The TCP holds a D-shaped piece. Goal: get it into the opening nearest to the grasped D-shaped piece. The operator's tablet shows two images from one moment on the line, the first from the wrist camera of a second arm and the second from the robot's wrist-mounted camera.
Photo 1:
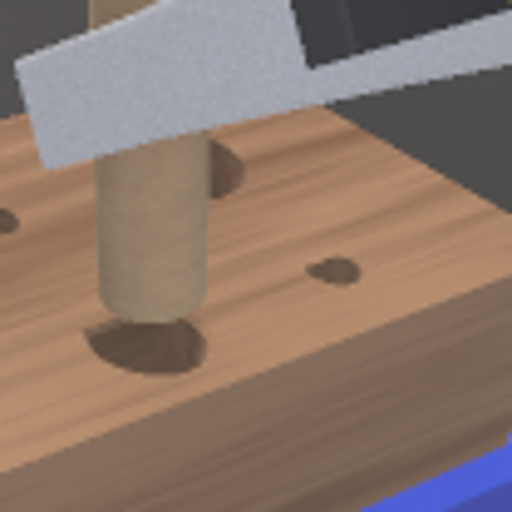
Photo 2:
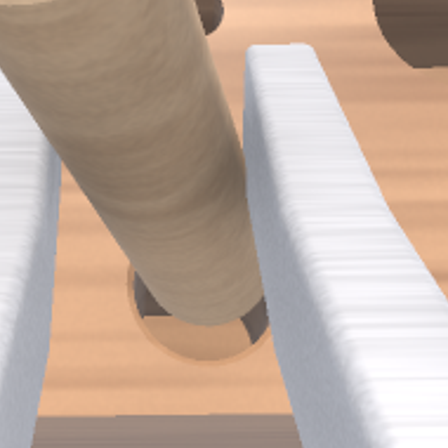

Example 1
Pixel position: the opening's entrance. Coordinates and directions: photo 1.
(148, 337)
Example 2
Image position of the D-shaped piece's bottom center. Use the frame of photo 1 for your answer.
(152, 291)
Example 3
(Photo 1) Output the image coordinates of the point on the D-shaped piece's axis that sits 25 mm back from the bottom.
(150, 157)
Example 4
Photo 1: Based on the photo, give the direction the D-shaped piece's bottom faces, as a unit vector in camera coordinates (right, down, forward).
[0.12, 0.73, 0.67]
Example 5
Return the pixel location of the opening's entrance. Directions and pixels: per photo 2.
(205, 283)
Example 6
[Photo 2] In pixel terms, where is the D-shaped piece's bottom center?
(208, 258)
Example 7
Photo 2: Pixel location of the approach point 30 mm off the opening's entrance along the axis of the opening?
(220, 205)
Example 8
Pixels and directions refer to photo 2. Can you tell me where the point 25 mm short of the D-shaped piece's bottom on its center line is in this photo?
(176, 192)
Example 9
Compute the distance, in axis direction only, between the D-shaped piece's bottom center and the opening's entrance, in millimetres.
8.1
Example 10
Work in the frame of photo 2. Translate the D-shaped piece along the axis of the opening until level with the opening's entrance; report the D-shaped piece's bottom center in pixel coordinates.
(205, 277)
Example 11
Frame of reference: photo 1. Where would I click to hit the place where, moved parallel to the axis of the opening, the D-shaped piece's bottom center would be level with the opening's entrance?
(144, 334)
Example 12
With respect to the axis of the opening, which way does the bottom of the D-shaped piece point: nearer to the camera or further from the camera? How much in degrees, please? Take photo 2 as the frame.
3 deg further
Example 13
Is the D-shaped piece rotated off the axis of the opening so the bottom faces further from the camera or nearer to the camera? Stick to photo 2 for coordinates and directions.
further
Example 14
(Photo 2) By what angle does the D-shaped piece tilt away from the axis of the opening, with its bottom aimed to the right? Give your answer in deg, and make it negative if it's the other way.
11
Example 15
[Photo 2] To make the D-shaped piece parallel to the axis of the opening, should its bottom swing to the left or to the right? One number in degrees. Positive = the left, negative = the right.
11
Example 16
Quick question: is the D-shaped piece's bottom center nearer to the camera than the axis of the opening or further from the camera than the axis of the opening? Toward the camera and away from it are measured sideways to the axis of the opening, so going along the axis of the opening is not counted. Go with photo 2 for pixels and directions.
further
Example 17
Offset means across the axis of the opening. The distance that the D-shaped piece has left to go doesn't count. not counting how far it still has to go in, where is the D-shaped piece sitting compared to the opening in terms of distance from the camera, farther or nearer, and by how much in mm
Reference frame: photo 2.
farther, 0.8 mm
